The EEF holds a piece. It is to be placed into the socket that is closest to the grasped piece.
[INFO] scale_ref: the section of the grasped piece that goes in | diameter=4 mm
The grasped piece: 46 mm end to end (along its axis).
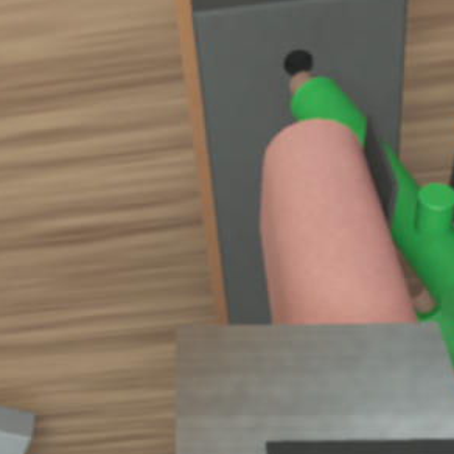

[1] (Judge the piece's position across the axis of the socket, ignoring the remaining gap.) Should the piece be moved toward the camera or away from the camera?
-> toward the camera
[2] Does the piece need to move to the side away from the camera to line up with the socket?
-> No
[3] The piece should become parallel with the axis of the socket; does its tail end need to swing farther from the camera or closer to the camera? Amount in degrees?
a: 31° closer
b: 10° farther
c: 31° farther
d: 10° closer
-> d
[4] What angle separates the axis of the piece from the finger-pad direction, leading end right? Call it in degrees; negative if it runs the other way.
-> -18
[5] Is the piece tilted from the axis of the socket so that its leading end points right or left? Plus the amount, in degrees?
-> left, 16°
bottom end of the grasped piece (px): (301, 82)
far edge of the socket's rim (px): (301, 76)
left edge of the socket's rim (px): (283, 67)
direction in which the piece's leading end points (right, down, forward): [-0.31, -0.65, 0.69]
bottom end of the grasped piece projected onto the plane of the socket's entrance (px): (297, 69)
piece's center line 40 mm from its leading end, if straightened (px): (342, 251)
